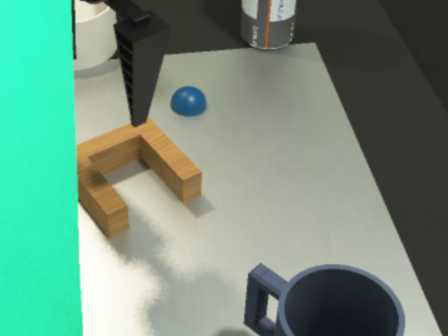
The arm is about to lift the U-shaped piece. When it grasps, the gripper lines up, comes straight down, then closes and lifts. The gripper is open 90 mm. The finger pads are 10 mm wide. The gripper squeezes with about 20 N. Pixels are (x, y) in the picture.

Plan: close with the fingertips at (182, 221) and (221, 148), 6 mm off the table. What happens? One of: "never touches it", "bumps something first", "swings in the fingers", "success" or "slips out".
slips out
